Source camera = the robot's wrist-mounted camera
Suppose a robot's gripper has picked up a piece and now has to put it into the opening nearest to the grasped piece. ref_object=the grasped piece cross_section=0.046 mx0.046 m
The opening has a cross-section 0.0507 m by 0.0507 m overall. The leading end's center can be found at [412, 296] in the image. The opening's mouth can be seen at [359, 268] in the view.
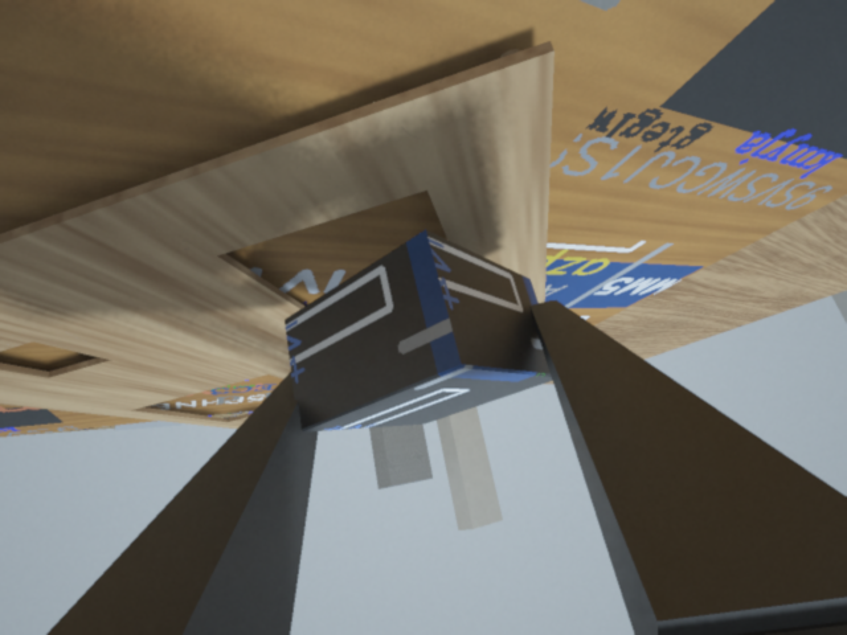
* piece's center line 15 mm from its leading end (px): [425, 351]
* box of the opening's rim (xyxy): [216, 190, 463, 319]
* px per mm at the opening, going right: 3.7
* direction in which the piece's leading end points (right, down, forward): [-0.22, -0.91, 0.34]
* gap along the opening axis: 1.22 cm
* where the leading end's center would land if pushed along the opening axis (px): [404, 255]
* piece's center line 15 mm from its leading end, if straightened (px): [423, 351]

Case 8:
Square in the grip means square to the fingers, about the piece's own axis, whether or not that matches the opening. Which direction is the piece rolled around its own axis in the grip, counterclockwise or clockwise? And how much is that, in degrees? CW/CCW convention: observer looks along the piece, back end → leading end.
25 deg counterclockwise

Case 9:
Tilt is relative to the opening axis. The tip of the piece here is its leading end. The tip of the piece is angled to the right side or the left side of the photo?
It is angled to the left side.

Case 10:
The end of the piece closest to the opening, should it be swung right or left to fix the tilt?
It should be swung right.

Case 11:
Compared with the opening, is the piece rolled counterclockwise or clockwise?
counterclockwise

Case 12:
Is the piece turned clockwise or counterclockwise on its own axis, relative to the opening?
counterclockwise

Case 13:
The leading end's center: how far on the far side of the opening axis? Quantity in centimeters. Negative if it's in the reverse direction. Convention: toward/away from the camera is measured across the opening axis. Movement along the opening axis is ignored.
-0.34
